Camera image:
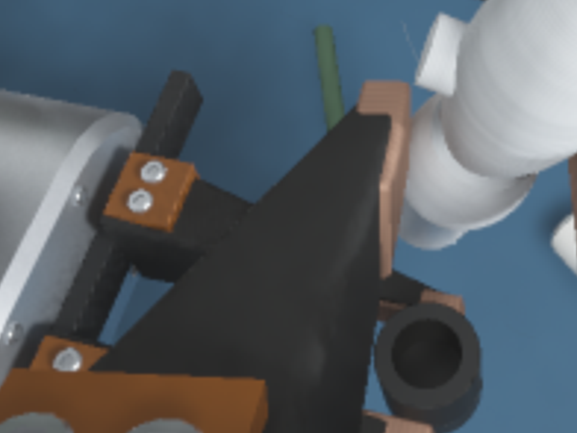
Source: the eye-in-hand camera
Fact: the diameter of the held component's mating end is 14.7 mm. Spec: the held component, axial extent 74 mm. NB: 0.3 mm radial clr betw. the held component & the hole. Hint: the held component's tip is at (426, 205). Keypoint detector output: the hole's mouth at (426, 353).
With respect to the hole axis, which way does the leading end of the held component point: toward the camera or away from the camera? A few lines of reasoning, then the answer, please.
Leading end at (426, 205)
50 mm back along its center line: (536, 76)
If it were straight, that would be at (402, 24)
The difference has a component of 58.5 px toward the camera
At about 6.95 px/mm, that's 58.5 / 6.95 = 8.4 mm
Its tail end leans asin(8.4 / 50) = 10° that way, so its leading end points away from the camera
Answer: away
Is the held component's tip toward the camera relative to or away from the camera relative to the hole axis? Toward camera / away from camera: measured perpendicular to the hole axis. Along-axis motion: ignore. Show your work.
Leading end at (426, 205), hole at (426, 353)
Gap along the axis ≈ 68.6 mm
Pushed straight in, it lands at (445, 343)
Its miss has a component of 6.8 px away from the camera
Scale that way ≈ 4.55 px/mm
Offset = 6.8 / 4.55 = 1.5 mm
Answer: away
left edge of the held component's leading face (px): (384, 209)
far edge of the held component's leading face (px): (422, 164)
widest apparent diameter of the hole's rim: 72 px
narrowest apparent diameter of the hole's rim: 69 px
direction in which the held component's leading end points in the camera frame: [-0.28, 0.43, 0.86]
